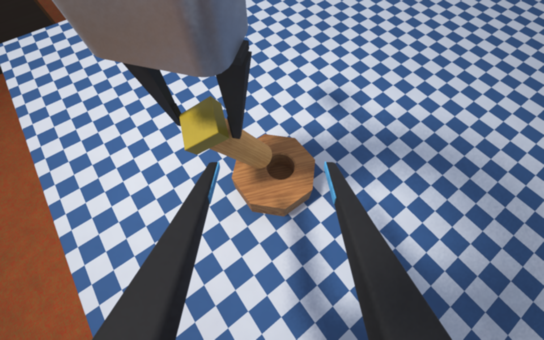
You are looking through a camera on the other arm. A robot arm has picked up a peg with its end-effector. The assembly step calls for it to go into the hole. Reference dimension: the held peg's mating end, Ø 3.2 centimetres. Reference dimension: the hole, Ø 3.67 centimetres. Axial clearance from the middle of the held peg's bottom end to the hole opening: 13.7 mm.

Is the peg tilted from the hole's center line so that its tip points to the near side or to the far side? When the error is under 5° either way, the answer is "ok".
far side
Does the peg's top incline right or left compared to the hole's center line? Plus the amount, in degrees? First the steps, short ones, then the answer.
Tip at (261, 156)
50 mm back along its center line: (239, 145)
If it were straight, that would be at (259, 133)
The difference has a component of 20.0 px left
At about 0.94 px/mm, that's 20.0 / 0.94 = 21.3 mm
Its top leans asin(21.3 / 50) = 25° that way, so its tip points right
Answer: 25° left
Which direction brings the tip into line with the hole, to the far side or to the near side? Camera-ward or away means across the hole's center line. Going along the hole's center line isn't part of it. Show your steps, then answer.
Tip at (261, 156), hole at (280, 166)
Gap along the axis ≈ 13.7 mm
Pushed straight in, it lands at (261, 161)
Its miss has a component of 4.7 px to the far side
Scale that way ≈ 0.68 px/mm
Offset = 4.7 / 0.68 = 6.9 mm
Answer: near side
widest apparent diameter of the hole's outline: 28 px
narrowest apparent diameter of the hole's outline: 25 px
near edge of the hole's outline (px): (281, 178)
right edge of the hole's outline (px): (294, 165)
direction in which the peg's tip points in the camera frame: [0.43, 0.19, 0.88]
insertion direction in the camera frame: [0.00, 0.45, 0.89]
